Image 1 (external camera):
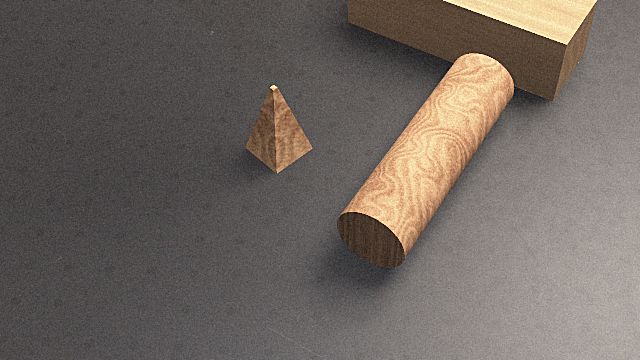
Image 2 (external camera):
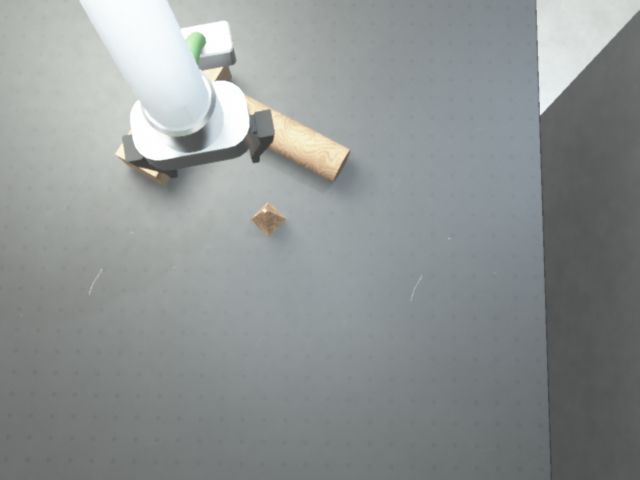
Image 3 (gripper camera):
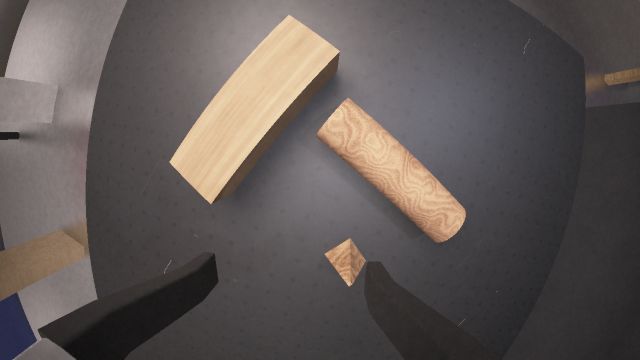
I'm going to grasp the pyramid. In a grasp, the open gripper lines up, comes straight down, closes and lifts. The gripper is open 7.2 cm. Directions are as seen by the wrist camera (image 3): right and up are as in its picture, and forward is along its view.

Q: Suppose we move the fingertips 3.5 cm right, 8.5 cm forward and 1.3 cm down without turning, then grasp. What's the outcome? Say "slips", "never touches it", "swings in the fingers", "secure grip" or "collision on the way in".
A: never touches it

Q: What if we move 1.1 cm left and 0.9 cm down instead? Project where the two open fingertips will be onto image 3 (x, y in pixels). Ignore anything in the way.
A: (199, 281) and (341, 294)

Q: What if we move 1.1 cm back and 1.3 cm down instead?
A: (210, 302) and (367, 314)

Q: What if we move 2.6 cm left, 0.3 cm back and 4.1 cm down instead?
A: (183, 329) and (310, 349)

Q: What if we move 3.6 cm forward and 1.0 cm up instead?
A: (237, 234) and (354, 239)

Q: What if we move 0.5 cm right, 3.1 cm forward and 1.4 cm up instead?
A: (242, 229) and (364, 233)

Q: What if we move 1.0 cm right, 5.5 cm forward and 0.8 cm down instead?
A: (262, 253) and (365, 257)

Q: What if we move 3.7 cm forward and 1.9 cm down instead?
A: (241, 277) and (353, 283)

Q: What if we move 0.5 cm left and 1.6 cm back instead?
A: (194, 278) and (359, 292)
